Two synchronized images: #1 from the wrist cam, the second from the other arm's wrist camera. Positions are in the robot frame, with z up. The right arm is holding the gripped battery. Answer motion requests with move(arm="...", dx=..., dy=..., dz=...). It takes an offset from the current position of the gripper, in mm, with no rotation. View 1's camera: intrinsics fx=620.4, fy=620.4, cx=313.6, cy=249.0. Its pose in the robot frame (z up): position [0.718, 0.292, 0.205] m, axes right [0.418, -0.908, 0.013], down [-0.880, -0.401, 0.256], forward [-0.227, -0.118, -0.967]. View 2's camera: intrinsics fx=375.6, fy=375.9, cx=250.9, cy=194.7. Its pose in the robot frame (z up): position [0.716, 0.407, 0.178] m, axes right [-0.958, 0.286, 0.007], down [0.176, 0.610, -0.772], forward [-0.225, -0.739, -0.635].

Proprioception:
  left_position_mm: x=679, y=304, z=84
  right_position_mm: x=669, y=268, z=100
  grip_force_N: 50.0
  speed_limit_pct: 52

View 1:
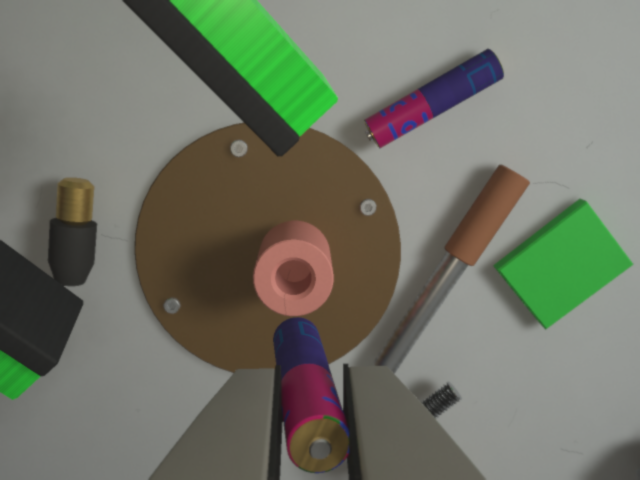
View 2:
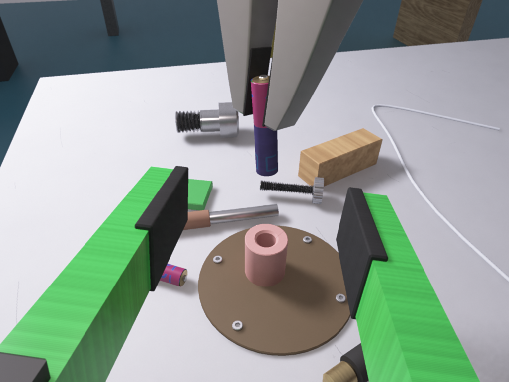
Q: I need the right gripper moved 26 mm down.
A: move(arm="right", dx=0, dy=0, dz=-26)
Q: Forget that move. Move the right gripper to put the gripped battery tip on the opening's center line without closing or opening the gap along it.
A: move(arm="right", dx=-1, dy=1, dz=0)
